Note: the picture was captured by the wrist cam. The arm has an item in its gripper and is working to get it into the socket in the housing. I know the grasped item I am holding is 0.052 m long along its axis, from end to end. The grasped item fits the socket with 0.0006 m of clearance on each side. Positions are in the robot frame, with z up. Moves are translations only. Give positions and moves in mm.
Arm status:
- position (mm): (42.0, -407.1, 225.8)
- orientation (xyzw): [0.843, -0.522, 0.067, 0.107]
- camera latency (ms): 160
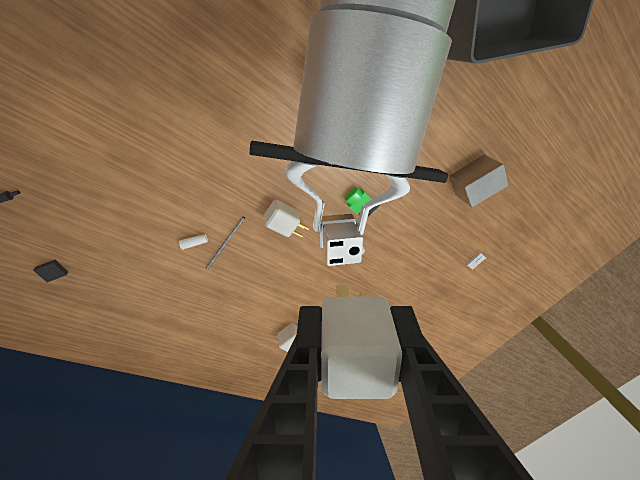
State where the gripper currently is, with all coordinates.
(42.0, -407.1, 225.8)
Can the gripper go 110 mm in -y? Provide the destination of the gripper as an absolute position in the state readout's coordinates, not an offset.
(42.0, -517.1, 225.8)
